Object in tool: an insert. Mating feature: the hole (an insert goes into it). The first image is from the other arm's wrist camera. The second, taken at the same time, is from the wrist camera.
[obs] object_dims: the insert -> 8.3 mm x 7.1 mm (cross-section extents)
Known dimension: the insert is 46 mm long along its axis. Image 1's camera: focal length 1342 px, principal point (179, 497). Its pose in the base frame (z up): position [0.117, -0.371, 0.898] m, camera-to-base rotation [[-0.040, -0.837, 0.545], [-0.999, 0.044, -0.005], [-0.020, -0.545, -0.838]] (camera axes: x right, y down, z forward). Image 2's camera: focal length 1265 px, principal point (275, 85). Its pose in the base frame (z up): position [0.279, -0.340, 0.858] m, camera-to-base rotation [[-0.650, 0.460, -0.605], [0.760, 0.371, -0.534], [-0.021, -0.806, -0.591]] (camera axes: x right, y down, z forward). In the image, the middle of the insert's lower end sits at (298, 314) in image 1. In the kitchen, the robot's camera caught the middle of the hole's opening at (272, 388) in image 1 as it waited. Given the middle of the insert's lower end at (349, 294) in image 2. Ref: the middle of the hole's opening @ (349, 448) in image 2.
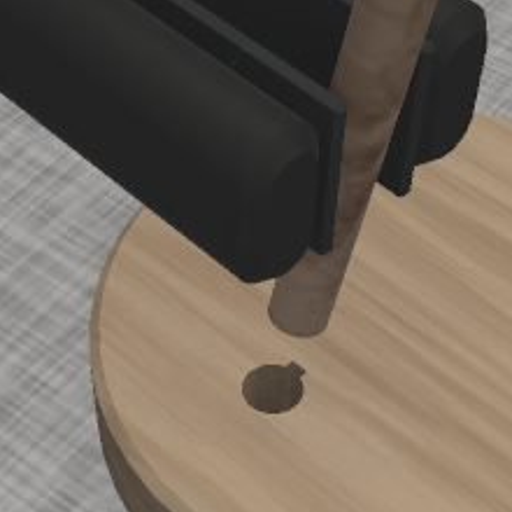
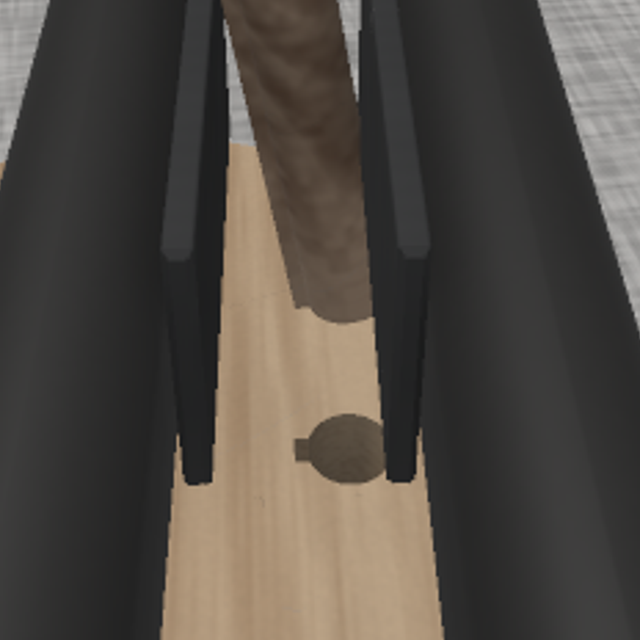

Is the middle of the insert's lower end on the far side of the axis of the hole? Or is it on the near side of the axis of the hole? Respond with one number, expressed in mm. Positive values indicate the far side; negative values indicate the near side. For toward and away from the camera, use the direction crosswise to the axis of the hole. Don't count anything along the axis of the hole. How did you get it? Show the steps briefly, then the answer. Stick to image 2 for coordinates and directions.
Image 2: bottom at (349, 294), hole at (349, 448)
Image 1: bottom at (298, 314), hole at (272, 388)
Let g be the gap along the axis, d the offset away from image 2's camera, and s the offset to the right in image 2
s ≈ -0.3 mm
In image 2 it looks 12.6 mm out along the axis: 0.61 g + 0.79 d = 12.6
In image 1 it looks 8.6 mm out along the axis: 0.61 g - 0.57 d - 0.55 s = 8.6
Solving: g = 16.7 mm, d = 3.1 mm
=> 3.1
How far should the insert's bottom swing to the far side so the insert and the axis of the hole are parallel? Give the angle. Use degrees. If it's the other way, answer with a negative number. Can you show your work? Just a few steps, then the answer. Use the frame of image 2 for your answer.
If it were straight, the insert would be seen about 44° from end-on
It's seen about 48° from end-on
Its top leans 48 - 44 = 4° to the far side, so its bottom points to the near side
=> 4
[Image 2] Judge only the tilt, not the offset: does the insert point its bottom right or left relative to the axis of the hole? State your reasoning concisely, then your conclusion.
Bottom at (349, 294)
20 mm back along its center line: (309, 100)
If it were straight, that would be at (352, 107)
The difference has a component of 44.0 px left
At about 13.1 px/mm, that's 44.0 / 13.1 = 3.4 mm
Its top leans asin(3.4 / 20) = 10° that way, so its bottom points right
=> right
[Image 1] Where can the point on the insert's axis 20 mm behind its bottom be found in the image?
(340, 178)
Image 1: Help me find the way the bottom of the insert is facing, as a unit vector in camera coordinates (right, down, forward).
[-0.15, 0.59, 0.79]
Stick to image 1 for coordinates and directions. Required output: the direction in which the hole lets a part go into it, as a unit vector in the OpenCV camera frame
[0.02, 0.54, 0.84]
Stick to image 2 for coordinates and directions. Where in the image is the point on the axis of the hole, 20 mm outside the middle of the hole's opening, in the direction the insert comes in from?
(353, 292)
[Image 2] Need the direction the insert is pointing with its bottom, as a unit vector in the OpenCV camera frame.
[0.18, 0.83, 0.52]
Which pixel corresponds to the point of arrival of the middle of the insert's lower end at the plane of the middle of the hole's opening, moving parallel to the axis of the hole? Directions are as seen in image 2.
(347, 420)
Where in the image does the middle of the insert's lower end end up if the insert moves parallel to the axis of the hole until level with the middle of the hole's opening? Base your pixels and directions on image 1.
(290, 402)
